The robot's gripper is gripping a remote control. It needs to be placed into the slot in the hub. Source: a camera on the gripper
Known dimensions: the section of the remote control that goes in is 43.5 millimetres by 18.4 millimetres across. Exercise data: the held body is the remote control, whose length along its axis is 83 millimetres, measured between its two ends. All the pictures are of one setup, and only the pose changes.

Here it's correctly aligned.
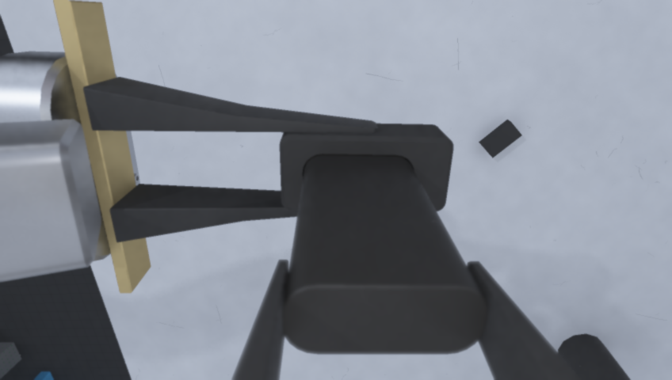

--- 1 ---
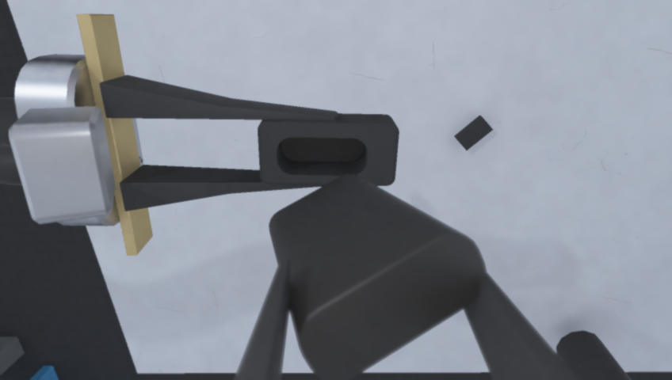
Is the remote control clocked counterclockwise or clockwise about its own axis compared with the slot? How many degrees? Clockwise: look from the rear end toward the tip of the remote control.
Counterclockwise, 27 deg
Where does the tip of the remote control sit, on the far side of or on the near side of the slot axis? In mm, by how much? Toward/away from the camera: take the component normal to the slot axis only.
Far side, 9 mm
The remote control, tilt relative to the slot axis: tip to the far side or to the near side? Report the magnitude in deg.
Far side, 13 deg
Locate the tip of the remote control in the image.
x=320, y=212

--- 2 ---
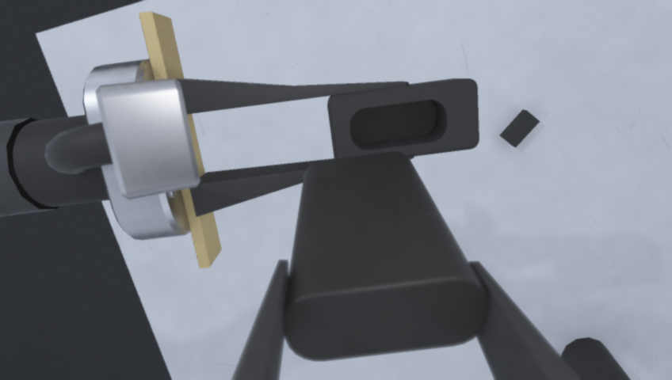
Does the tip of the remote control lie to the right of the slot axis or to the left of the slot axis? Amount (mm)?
Left, 20 mm
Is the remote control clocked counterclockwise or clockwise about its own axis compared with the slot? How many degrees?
0 deg
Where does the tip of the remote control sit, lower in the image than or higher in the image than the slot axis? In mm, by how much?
Lower, 17 mm
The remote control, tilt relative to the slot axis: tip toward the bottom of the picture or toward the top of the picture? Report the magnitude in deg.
Up, 8 deg
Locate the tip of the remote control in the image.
x=358, y=177

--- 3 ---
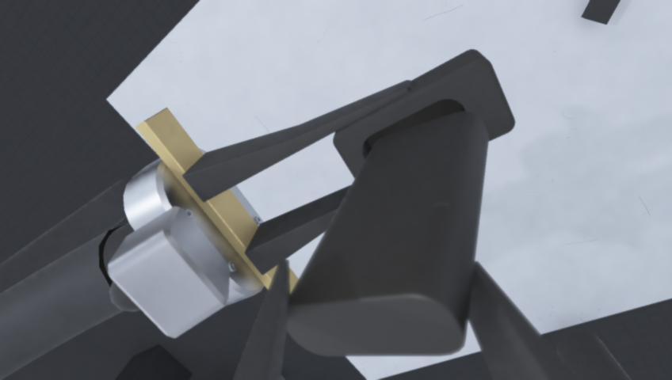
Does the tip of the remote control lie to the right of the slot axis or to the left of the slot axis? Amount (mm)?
Right, 4 mm
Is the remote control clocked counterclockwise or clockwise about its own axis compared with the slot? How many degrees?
Clockwise, 3 deg
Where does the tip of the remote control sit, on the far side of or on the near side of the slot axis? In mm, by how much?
Near side, 2 mm
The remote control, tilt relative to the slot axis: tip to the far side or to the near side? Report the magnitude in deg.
Near side, 5 deg
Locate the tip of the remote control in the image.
x=427, y=146

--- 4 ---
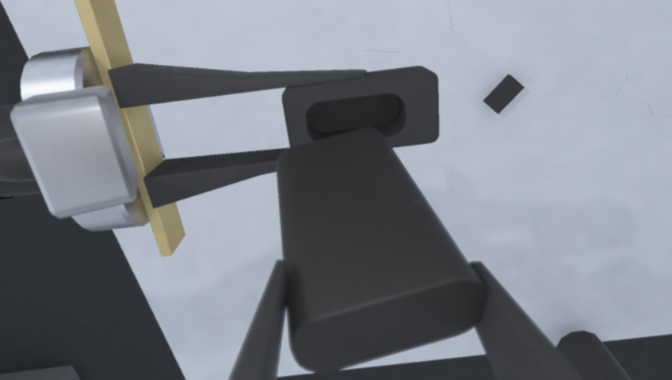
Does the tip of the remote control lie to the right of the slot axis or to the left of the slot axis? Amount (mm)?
Left, 12 mm
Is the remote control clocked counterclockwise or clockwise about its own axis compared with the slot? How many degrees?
Counterclockwise, 6 deg
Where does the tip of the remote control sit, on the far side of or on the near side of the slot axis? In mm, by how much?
Far side, 7 mm
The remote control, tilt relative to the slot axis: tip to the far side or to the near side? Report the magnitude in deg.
Near side, 9 deg
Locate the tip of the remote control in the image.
x=332, y=158

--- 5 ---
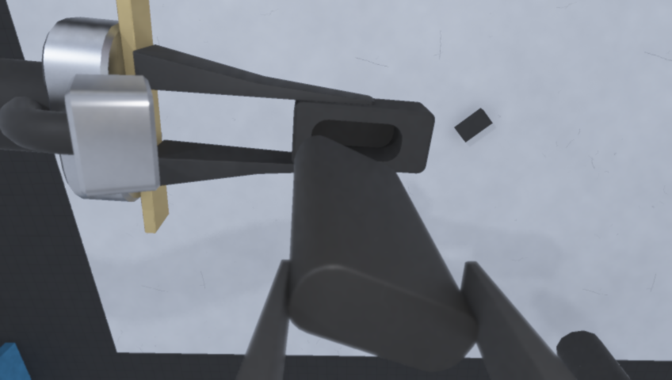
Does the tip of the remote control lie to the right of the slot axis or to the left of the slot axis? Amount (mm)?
Left, 7 mm
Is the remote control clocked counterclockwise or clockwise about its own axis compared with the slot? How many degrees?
Clockwise, 22 deg
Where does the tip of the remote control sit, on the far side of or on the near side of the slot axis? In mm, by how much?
Near side, 3 mm
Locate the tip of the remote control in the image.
x=347, y=172

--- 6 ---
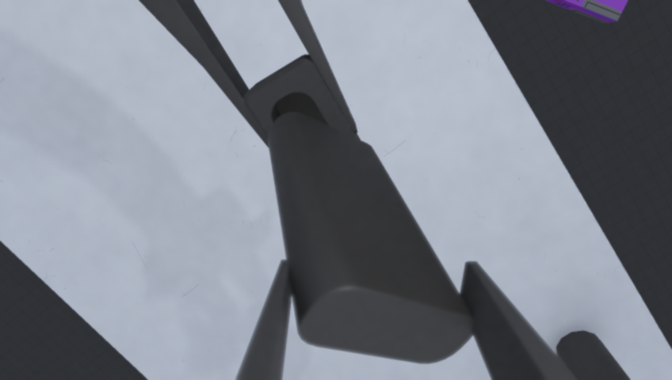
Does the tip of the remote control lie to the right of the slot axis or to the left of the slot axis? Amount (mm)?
Right, 5 mm
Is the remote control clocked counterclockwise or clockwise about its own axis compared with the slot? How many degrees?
Counterclockwise, 31 deg
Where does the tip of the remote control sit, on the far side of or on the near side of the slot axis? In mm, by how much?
Near side, 3 mm
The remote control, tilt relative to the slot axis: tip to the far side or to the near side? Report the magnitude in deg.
Near side, 10 deg
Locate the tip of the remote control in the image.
x=323, y=148

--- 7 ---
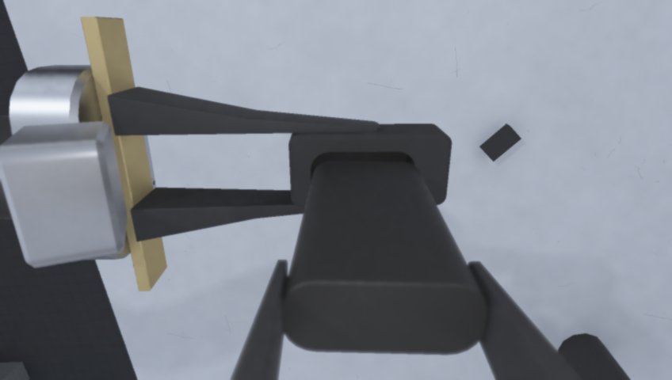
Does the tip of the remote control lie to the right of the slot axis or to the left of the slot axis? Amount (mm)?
0 mm
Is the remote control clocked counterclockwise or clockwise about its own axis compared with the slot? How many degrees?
Clockwise, 1 deg
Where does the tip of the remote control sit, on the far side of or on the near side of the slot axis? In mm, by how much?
0 mm
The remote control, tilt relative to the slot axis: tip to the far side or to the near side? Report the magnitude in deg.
Far side, 1 deg
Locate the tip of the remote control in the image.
x=366, y=183
